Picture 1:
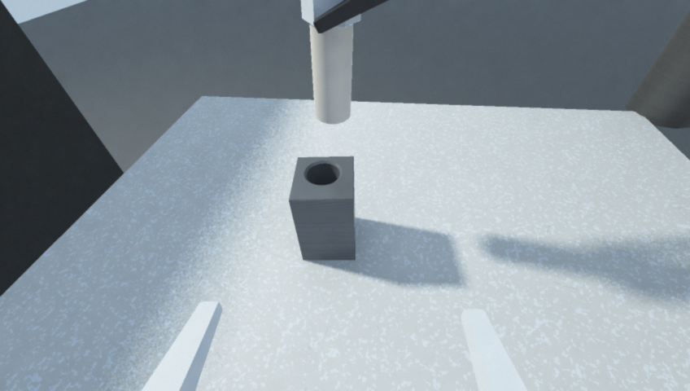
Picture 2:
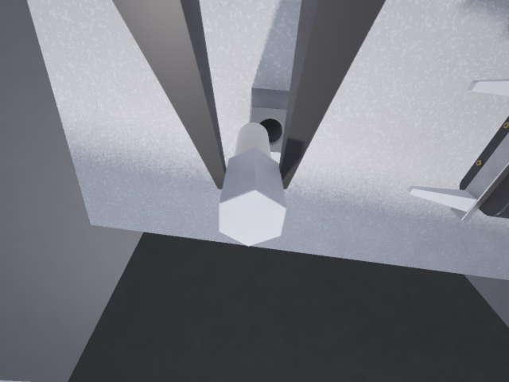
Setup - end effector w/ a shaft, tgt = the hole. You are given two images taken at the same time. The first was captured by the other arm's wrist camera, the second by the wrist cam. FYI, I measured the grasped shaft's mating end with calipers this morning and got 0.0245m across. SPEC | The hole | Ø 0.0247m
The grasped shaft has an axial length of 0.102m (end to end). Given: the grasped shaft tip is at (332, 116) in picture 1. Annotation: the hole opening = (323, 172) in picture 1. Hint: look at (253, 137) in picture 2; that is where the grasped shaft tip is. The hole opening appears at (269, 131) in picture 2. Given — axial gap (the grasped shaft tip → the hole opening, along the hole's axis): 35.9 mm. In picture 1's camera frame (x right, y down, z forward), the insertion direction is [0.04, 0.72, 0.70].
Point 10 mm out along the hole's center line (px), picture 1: (321, 161)
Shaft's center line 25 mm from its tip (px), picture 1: (332, 80)
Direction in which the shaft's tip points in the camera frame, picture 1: [-0.01, 0.73, 0.68]
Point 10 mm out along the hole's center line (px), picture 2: (270, 136)
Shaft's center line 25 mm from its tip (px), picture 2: (252, 149)
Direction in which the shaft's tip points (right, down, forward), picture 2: [0.00, -0.55, 0.84]
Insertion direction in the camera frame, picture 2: [-0.01, -0.59, 0.80]
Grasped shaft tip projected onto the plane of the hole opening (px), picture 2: (252, 121)
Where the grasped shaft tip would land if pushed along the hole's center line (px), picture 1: (335, 157)
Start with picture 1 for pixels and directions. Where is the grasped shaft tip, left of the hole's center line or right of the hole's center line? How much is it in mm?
10.7 mm right
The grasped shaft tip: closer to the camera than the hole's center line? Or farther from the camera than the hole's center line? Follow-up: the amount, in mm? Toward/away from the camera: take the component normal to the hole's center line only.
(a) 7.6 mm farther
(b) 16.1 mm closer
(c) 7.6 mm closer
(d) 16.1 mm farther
d
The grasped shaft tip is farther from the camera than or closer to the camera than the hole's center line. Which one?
Farther
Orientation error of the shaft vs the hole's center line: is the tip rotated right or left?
Left
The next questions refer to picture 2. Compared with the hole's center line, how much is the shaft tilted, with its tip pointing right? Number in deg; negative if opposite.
0
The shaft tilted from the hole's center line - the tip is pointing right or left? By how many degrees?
0 degrees
